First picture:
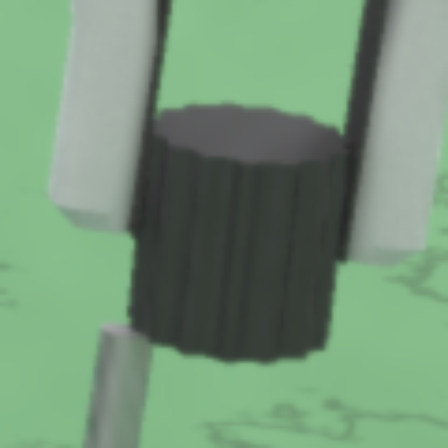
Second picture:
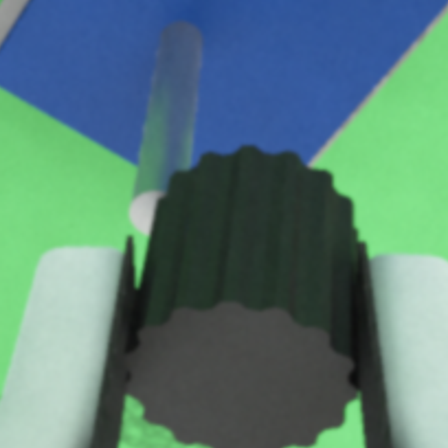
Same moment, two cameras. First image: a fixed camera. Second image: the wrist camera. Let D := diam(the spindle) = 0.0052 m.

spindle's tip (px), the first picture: (128, 330)
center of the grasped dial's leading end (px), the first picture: (227, 329)
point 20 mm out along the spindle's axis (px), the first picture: (160, 117)
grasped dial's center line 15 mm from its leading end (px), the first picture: (245, 173)
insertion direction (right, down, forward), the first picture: [-0.14, 0.97, 0.18]
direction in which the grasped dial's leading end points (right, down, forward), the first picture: [-0.08, 0.95, 0.29]
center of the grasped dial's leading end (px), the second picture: (255, 226)
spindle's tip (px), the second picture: (157, 214)
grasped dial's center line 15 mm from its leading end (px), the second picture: (242, 349)
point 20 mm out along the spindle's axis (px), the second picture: (136, 362)
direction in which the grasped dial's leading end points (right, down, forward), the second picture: [0.10, -0.65, 0.75]
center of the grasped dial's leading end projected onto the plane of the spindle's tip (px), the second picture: (255, 218)
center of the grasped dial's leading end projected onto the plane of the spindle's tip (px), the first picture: (225, 343)
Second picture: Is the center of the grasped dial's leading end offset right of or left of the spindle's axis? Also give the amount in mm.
right, 9.0 mm
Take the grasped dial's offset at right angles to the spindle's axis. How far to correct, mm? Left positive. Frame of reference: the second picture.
9.0 mm
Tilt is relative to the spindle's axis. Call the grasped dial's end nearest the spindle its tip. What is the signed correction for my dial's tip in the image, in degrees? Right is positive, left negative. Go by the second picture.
-3°
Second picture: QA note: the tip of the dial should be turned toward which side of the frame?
Left
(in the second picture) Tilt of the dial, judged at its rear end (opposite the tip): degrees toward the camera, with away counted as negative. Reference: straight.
-6°
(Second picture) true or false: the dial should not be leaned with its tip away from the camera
false
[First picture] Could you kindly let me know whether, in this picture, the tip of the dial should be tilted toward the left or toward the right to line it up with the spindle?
The tip should be tilted toward the left.
